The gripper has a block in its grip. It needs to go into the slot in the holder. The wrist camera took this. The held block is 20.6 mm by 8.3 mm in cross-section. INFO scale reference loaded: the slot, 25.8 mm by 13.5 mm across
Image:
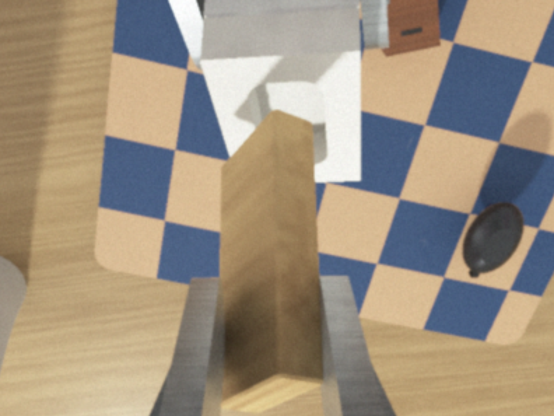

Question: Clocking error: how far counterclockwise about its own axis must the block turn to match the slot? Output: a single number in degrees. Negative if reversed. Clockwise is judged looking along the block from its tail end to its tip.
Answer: 37
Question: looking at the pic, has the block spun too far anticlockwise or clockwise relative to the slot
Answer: clockwise
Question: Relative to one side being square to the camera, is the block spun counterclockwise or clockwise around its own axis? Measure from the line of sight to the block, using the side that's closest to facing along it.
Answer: Clockwise
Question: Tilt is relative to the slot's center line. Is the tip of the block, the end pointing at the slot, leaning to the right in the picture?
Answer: No
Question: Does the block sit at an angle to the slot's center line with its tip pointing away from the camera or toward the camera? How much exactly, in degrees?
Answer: Away, 1 degree
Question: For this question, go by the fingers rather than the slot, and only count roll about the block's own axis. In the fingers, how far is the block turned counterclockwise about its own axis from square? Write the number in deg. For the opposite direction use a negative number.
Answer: -30
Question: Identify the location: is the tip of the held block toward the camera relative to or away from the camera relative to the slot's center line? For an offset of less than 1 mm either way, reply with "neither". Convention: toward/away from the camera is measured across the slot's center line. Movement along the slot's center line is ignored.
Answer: Toward
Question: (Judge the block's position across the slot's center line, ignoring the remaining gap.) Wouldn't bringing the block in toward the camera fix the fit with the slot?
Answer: No
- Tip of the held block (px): (264, 145)
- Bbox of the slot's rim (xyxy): [244, 80, 329, 167]
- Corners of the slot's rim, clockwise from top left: (244, 84), (322, 80), (329, 164), (264, 167)
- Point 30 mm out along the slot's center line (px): (287, 272)
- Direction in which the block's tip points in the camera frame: [-0.02, -0.93, 0.36]
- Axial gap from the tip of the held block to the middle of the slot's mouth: 8 mm
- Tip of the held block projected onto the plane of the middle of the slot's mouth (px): (266, 108)
